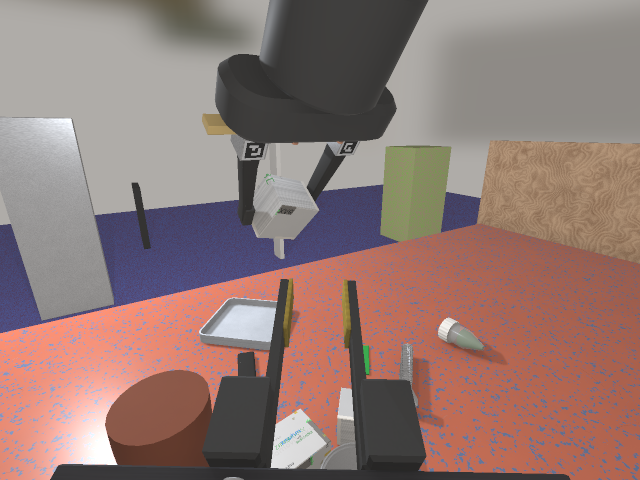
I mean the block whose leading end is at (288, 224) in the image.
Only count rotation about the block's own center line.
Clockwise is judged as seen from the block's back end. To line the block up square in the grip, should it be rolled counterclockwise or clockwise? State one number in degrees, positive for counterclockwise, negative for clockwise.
-19.1
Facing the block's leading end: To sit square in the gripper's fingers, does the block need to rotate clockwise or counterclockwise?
counterclockwise
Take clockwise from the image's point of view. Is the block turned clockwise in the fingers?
yes
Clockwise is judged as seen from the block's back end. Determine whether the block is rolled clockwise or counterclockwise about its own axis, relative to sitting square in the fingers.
counterclockwise
